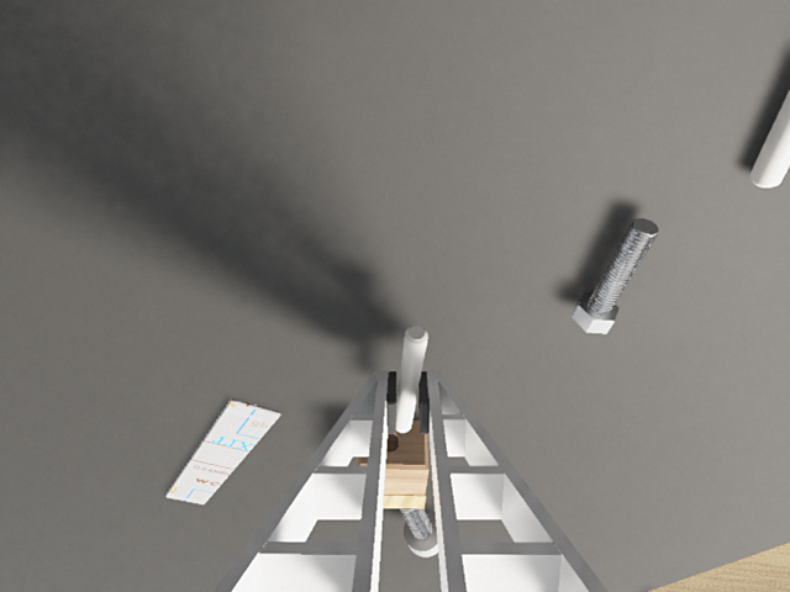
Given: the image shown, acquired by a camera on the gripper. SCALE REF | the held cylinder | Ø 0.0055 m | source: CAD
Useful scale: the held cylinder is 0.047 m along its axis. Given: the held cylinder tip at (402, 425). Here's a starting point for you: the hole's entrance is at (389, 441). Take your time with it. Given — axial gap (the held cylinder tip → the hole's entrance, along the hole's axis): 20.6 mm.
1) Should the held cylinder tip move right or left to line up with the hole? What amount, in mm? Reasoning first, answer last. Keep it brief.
Tip at (402, 425), hole at (389, 441)
Gap along the axis ≈ 20.6 mm
Pushed straight in, it lands at (400, 454)
Its miss has a component of 11.5 px right
Scale that way ≈ 2.94 px/mm
Offset = 11.5 / 2.94 = 3.9 mm
So: left, 3.9 mm
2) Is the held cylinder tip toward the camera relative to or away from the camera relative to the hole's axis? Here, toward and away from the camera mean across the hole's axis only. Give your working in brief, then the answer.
Tip at (402, 425), hole at (389, 441)
Gap along the axis ≈ 20.6 mm
Pushed straight in, it lands at (400, 454)
Its miss has a component of 12.7 px toward the camera
Scale that way ≈ 2.76 px/mm
Offset = 12.7 / 2.76 = 4.6 mm
So: toward
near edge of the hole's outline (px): (388, 451)
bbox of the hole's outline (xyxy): [379, 432, 399, 450]
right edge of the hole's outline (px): (399, 442)
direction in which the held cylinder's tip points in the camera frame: [-0.06, 0.66, 0.75]
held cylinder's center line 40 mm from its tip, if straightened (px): (406, 347)
